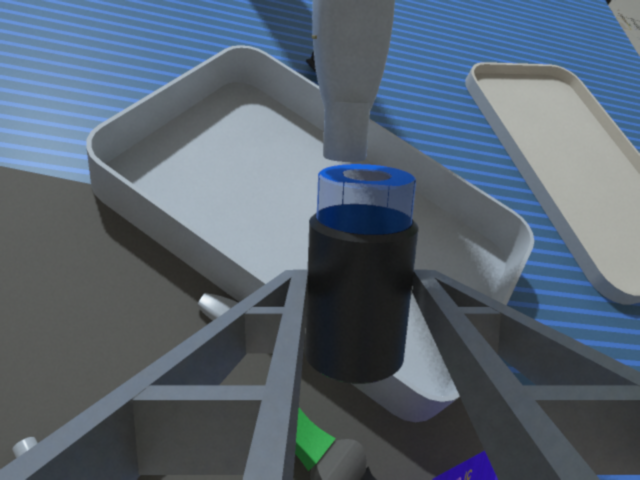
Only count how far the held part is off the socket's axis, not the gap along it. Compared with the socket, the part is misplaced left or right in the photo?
Left
